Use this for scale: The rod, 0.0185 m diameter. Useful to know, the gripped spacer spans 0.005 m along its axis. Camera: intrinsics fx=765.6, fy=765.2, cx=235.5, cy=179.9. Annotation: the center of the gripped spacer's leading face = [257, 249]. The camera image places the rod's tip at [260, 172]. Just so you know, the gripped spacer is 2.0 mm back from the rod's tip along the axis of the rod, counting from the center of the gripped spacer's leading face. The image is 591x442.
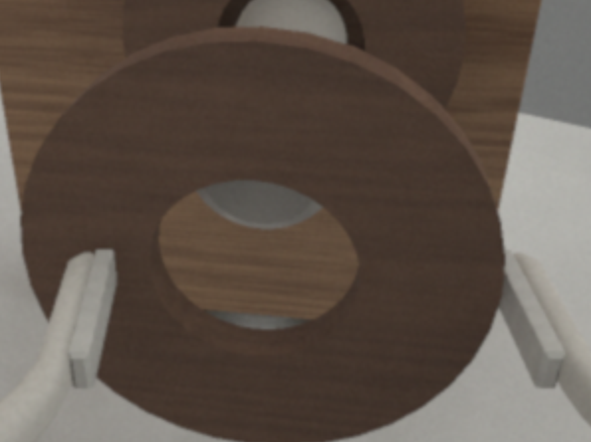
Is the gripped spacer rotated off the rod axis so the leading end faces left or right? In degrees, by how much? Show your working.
Leading end at [257, 249]
10 mm back along its center line: [246, 300]
If it were straight, that would be at [247, 301]
The difference has a component of 1.1 px left
At about 9.1 px/mm, that's 1.1 / 9.1 = 0.1 mm
Its back end leans asin(0.1 / 10) = 1° that way, so its leading end points right
=> Right, 1°
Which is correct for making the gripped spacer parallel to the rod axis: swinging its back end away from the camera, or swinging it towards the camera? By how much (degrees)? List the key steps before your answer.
If it were straight, the gripped spacer would be seen about 36° from end-on
It's seen about 35° from end-on
Its back end leans 36 - 35 = 1° towards the camera, so its leading end points away from the camera
=> Away, 1°
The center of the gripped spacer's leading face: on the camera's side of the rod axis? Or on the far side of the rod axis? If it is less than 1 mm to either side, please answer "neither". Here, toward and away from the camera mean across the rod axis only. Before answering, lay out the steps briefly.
Leading end at [257, 249], rod at [260, 172]
Gap along the axis ≈ 2.0 mm
Pushed straight on, it lands at [259, 240]
Its miss has a component of 66.3 px away from the camera
Scale that way ≈ 6.99 px/mm
Offset = 66.3 / 6.99 = 9.5 mm
=> Far side
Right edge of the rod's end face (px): [321, 185]
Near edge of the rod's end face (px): [271, 117]
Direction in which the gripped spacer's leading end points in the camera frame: [0.15, -0.48, 0.87]
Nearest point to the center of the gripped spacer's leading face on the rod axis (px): [258, 180]
